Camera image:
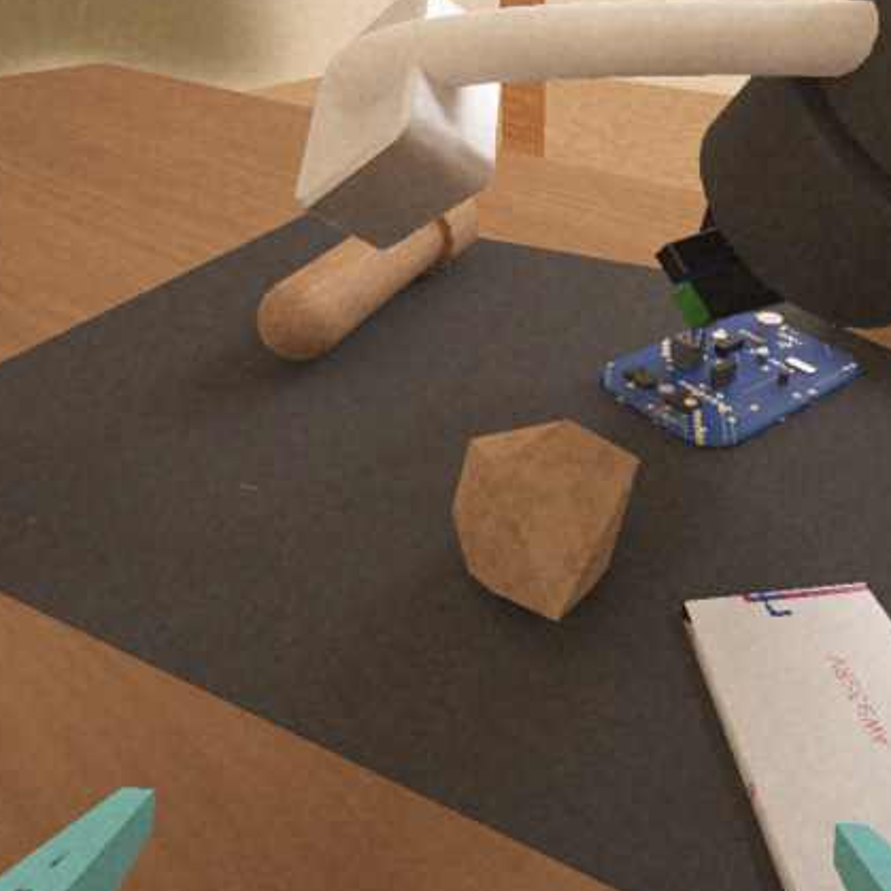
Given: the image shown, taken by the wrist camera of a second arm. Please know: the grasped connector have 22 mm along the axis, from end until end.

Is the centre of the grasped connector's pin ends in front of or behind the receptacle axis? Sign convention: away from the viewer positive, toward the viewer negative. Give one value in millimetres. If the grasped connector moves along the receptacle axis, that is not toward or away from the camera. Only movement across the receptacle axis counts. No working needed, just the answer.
-1.9
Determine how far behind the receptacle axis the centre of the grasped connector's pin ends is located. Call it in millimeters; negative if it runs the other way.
-1.9
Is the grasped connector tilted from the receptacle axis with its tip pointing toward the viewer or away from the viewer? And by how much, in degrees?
Can't tell exactly from this view: probably between 1.0° toward and 35.0° away. I'd look again from closer, or from another side.
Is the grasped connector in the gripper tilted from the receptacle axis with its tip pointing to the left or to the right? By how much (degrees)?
Unclear from this view: probably between 22.0° left and 14.0° right. A closer look or another angle would help.
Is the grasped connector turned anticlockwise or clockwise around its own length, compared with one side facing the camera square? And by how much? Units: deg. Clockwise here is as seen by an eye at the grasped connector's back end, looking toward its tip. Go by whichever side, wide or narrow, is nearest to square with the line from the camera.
Hard to tell from this view: somewhere between 74.0° clockwise and 14.0° clockwise. A closer look or another angle would help.
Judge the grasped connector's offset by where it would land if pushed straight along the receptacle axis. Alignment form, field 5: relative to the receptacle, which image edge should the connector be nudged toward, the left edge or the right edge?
Left edge
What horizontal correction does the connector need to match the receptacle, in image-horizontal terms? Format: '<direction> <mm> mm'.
left 2.5 mm
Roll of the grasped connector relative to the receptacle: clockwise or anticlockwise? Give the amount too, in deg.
Hard to tell from this view: probably between 43.0° clockwise and 17.0° anticlockwise. A closer look or another angle would help.
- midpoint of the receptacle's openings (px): (689, 339)
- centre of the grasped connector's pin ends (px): (697, 341)
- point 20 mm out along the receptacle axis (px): (694, 280)
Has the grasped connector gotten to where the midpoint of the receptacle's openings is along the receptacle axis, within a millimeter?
yes
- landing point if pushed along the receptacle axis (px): (697, 343)
